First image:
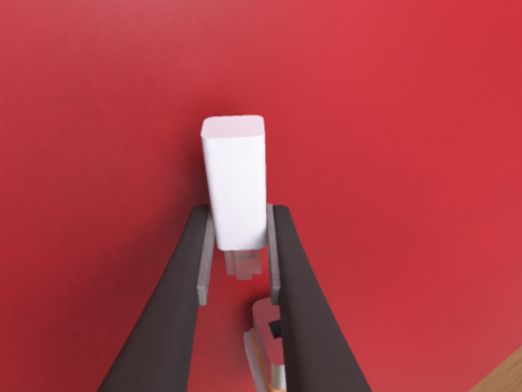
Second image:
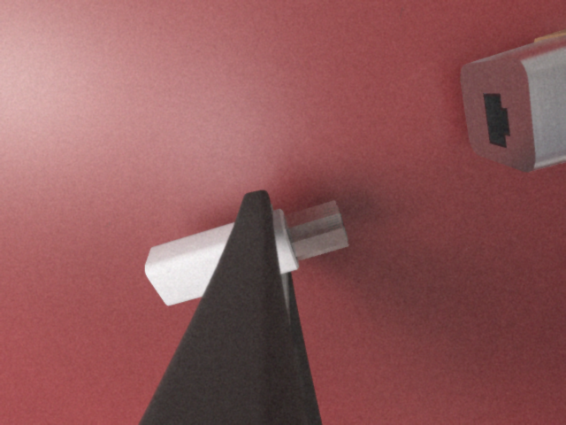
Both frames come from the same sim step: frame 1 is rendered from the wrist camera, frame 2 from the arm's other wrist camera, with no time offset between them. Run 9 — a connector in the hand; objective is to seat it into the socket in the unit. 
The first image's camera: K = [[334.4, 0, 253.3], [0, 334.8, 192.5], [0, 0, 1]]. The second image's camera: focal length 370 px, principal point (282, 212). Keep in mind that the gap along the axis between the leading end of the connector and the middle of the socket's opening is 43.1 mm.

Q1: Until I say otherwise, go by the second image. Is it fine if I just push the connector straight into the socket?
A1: No. Turn the connector 15 deg counterclockwise, as seen from its tail end. Move the connector 15.0 mm toward the top of the picture and 4.8 mm to the near side. Then guide it straight in.
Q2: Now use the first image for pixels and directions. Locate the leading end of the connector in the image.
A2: (244, 267)
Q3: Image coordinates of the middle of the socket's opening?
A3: (285, 326)
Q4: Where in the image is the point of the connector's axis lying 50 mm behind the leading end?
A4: (234, 140)
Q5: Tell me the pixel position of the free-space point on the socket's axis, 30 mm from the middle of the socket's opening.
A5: (286, 281)
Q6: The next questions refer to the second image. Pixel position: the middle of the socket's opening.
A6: (494, 120)
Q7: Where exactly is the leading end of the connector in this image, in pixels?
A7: (342, 223)
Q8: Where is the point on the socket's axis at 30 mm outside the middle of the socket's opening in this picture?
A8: (376, 154)
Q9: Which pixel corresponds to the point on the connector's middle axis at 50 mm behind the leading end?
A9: (174, 272)
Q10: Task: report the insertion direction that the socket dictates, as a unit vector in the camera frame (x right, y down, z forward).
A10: [0.96, -0.27, -0.12]
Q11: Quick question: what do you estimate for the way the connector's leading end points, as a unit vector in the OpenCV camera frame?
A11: [0.95, -0.29, -0.08]
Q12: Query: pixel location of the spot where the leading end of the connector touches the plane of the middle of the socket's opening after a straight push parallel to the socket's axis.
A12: (502, 179)
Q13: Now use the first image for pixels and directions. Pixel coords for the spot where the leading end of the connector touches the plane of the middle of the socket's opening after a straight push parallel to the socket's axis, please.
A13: (250, 336)
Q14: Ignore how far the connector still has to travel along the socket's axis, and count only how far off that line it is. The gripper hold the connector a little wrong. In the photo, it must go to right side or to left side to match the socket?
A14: Right side
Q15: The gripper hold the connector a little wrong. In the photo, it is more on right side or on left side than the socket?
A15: Left side
